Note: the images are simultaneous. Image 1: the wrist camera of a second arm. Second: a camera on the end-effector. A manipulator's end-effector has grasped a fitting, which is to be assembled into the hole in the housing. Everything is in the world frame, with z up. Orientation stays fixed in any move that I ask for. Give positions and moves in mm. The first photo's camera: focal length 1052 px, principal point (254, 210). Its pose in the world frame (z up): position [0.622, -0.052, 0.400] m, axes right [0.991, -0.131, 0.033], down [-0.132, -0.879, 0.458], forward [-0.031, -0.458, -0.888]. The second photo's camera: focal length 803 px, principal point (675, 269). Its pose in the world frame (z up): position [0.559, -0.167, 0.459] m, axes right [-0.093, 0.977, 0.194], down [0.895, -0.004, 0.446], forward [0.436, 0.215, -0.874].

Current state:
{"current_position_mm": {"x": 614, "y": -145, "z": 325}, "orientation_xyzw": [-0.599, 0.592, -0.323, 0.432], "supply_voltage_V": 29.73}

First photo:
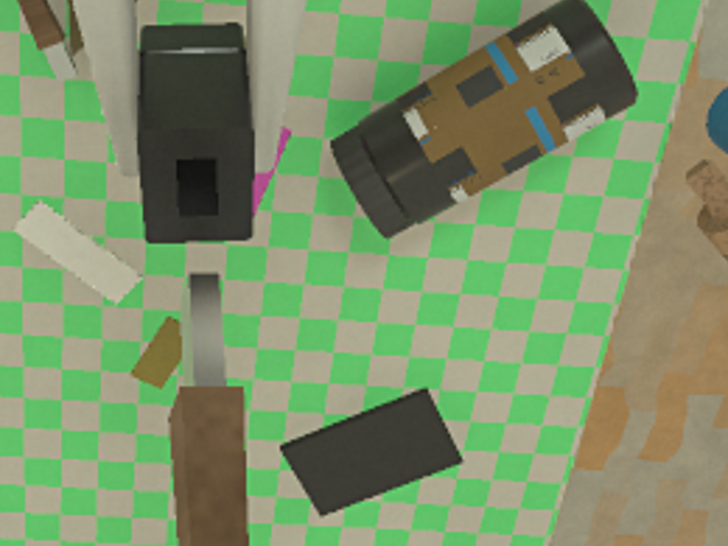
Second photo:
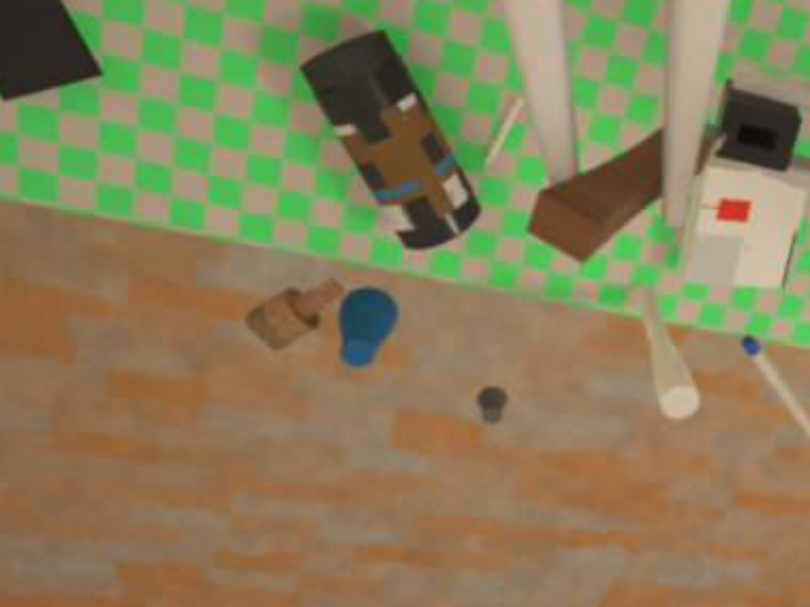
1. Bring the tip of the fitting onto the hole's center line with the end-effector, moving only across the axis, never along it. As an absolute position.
{"x": 616, "y": -134, "z": 328}

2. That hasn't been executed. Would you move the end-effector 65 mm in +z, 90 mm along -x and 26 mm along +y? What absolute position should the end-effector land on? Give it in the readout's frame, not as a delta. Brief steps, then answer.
Now at {"x": 614, "y": -145, "z": 325}
Move by {"x": -90, "y": 26, "z": 65}
x: 614 - 90 = 524
y: -145 + 26 = -119
z: 325 + 65 = 390
Final answer: {"x": 524, "y": -119, "z": 390}

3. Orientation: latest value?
[-0.599, 0.592, -0.323, 0.432]
